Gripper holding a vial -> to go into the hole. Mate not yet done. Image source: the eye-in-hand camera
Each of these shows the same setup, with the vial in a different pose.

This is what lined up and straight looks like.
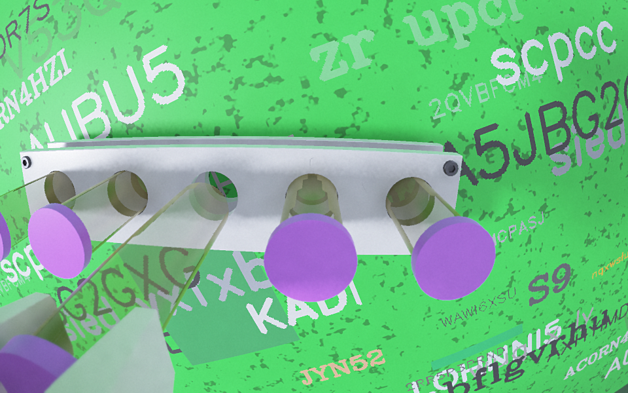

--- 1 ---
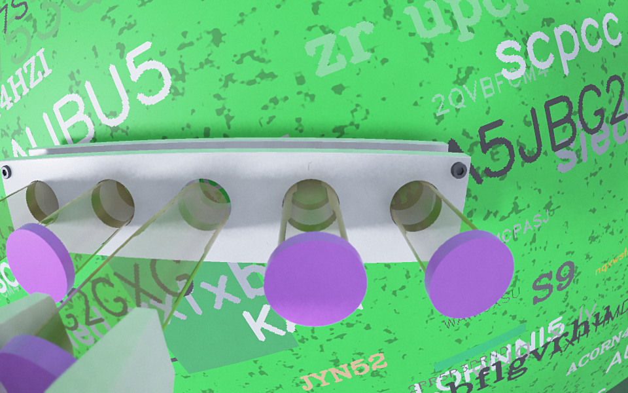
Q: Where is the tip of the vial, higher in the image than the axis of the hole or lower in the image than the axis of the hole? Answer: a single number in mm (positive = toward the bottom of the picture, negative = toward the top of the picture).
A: +0.2
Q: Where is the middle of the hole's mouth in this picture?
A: [204, 205]
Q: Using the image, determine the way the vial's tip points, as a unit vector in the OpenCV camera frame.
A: [0.00, -0.31, 0.95]
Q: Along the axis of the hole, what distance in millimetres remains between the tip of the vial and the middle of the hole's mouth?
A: 2.3 mm
